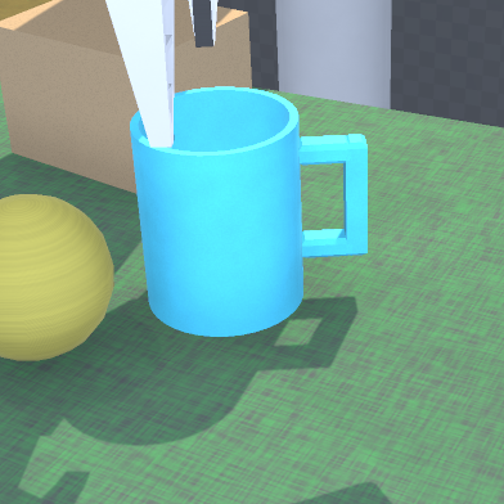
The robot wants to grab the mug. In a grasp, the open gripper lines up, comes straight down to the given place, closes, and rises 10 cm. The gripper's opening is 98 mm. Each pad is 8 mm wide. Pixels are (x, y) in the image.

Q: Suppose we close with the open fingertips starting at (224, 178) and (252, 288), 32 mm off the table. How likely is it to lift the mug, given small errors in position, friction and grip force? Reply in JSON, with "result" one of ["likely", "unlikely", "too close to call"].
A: {"result": "likely"}
